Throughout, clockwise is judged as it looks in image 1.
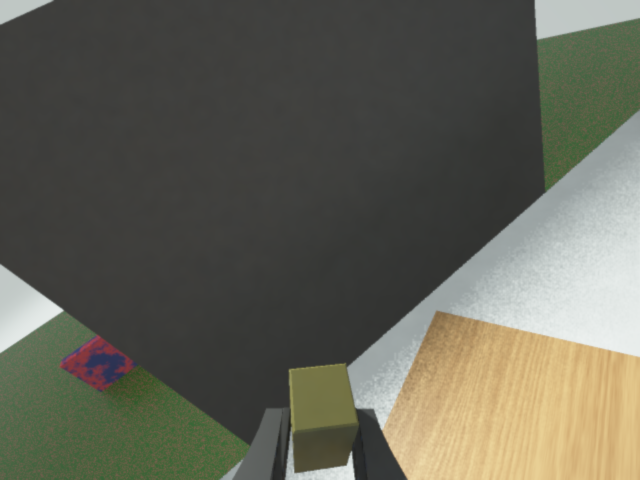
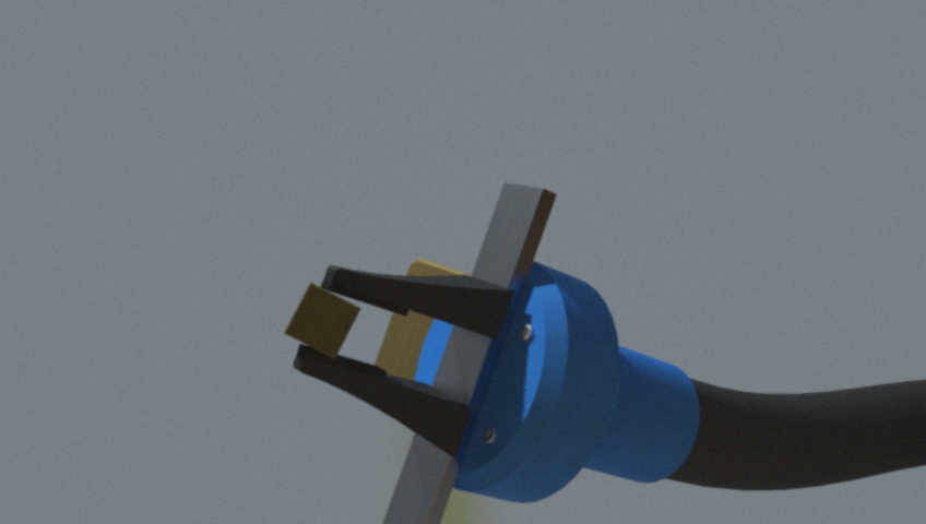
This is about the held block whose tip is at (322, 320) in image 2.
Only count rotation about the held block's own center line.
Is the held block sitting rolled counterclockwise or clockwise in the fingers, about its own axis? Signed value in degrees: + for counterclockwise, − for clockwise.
+7.7
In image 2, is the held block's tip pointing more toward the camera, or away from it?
Toward
